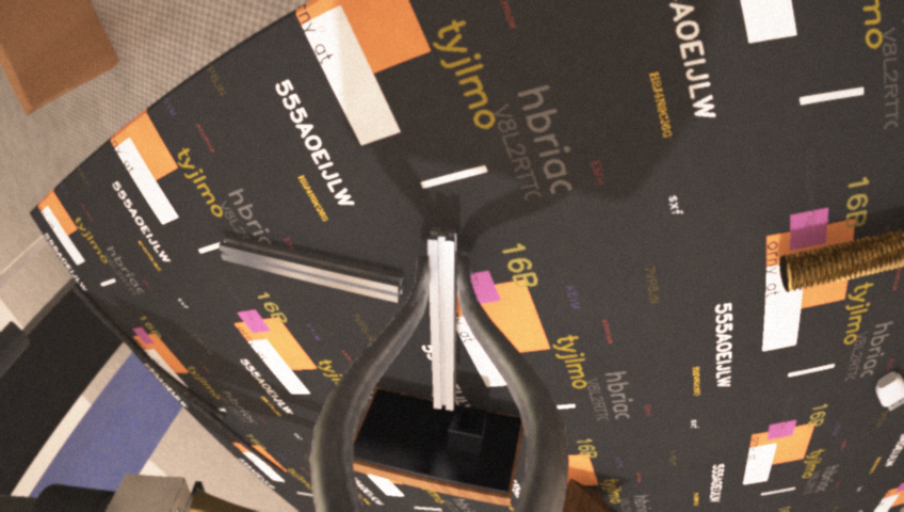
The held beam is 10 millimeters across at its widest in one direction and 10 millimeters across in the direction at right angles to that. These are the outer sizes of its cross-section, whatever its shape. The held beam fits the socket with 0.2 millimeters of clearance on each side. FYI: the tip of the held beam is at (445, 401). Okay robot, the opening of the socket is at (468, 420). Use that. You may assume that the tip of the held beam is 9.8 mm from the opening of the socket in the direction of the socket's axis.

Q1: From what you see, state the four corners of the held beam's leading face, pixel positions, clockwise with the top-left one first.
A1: (437, 393), (456, 395), (453, 410), (434, 407)
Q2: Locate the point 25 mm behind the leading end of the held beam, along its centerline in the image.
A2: (444, 369)
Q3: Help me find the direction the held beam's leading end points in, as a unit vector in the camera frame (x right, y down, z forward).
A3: [0.00, 0.83, 0.55]
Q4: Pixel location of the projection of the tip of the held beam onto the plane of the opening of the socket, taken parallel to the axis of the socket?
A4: (445, 412)
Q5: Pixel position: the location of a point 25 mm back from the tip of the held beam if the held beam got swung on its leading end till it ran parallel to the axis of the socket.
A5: (445, 372)
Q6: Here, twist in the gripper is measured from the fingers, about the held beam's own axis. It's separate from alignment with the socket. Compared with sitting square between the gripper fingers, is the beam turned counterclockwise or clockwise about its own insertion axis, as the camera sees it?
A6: Clockwise
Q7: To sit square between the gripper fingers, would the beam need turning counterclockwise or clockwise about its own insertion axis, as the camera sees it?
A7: Counterclockwise
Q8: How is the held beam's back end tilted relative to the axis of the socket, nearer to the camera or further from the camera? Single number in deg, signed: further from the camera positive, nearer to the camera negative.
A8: 4
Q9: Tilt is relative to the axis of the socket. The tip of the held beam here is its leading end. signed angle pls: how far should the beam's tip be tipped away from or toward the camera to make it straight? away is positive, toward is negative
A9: +4°
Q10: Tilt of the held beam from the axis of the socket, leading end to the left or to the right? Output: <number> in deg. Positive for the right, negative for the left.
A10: 1
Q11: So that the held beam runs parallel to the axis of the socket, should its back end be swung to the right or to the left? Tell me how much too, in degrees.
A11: Right, 1 degree
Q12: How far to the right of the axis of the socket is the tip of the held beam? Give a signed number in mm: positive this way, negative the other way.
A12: -13
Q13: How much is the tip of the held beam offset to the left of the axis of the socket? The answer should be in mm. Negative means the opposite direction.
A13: 13
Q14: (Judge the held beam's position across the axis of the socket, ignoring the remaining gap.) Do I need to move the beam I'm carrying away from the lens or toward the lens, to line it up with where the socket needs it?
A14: I need to move it toward the lens.
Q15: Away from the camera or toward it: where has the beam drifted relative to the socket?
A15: Away from it
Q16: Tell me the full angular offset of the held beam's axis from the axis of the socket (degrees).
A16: 4 degrees
